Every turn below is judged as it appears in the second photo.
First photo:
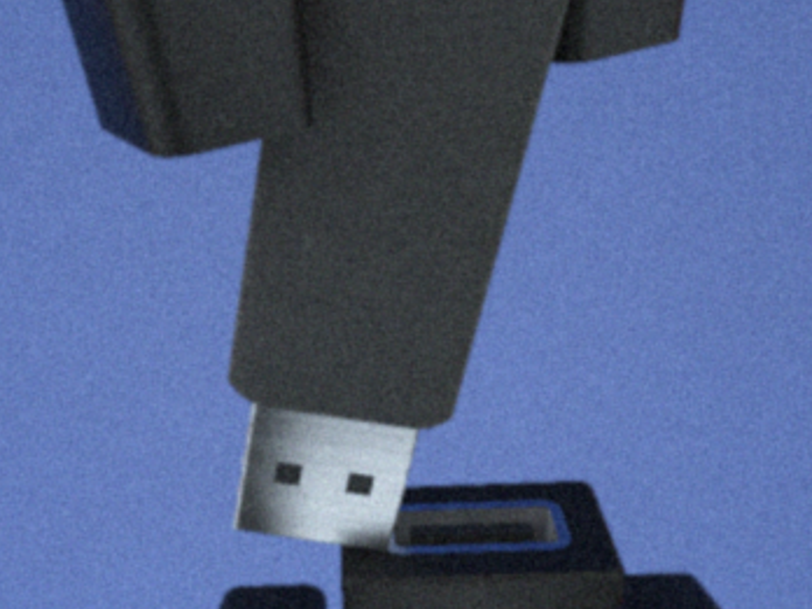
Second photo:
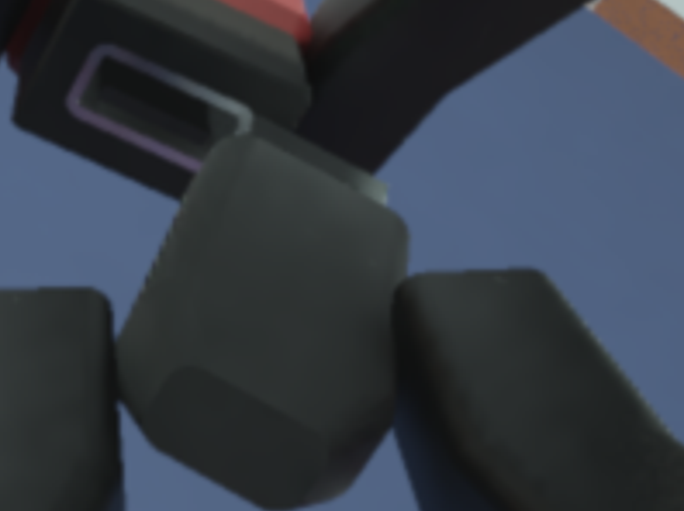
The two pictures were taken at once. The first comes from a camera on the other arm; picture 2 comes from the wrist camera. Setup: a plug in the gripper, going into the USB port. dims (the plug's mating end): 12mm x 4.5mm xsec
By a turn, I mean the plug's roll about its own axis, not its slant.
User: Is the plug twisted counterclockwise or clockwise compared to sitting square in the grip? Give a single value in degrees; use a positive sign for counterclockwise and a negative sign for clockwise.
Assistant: -29

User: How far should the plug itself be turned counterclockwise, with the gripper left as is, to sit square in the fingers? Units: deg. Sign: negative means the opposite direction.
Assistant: +29
